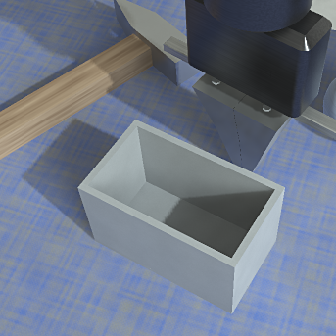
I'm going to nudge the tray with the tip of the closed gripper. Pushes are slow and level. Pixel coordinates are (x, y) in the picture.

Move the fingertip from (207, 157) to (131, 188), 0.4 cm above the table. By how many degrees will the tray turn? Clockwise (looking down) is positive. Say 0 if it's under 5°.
-29
